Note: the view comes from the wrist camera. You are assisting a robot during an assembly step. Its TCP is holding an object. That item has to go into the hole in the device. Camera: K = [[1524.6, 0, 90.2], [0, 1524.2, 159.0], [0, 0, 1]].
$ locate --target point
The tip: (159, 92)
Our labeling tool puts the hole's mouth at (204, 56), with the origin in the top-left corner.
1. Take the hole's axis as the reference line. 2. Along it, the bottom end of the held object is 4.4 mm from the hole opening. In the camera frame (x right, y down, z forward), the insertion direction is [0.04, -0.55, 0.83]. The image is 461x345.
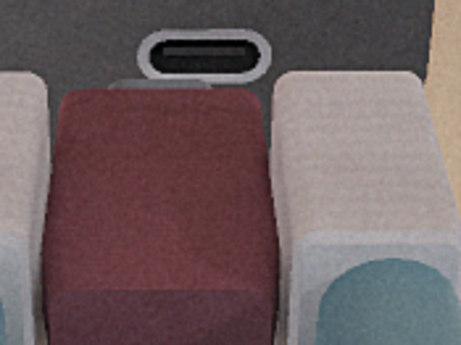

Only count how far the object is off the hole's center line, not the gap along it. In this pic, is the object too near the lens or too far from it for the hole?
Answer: Too far
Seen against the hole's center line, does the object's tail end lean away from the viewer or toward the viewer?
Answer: Toward
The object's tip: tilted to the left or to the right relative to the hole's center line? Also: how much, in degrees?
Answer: 0°
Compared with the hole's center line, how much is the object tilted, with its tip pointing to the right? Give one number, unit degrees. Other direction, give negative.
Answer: 0
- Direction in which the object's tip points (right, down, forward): [0.04, -0.46, 0.89]
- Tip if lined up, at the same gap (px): (205, 84)
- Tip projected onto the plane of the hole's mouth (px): (159, 64)
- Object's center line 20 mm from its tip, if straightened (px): (160, 245)
